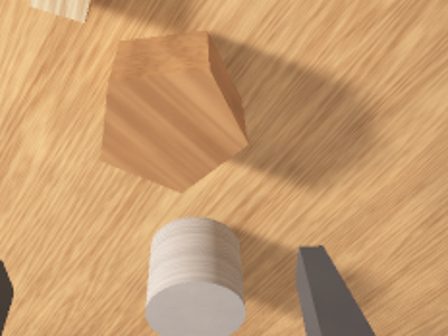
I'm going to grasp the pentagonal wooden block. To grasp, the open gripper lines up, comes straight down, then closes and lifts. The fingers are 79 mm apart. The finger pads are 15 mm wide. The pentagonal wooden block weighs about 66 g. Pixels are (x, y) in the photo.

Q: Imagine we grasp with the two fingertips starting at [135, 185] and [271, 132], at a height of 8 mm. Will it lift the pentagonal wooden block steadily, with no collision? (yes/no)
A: no
